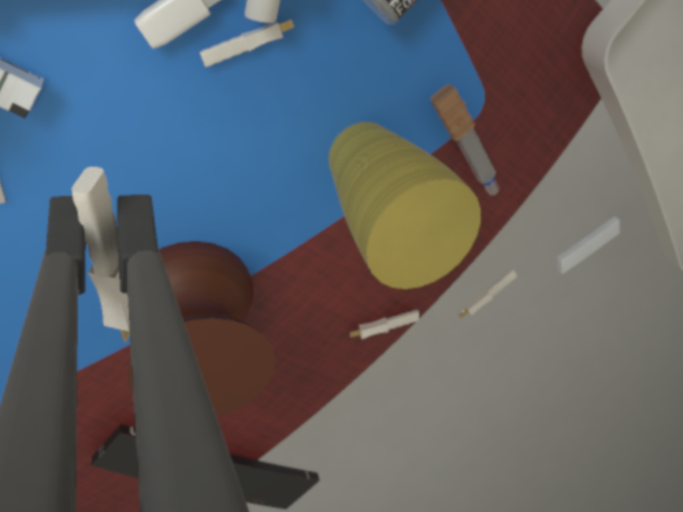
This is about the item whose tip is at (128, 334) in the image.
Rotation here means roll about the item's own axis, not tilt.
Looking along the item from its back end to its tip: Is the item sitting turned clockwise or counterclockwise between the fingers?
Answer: clockwise

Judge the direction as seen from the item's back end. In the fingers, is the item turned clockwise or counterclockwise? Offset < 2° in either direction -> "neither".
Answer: clockwise

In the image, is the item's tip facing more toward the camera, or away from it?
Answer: away

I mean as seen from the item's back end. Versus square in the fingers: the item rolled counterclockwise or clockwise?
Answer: clockwise
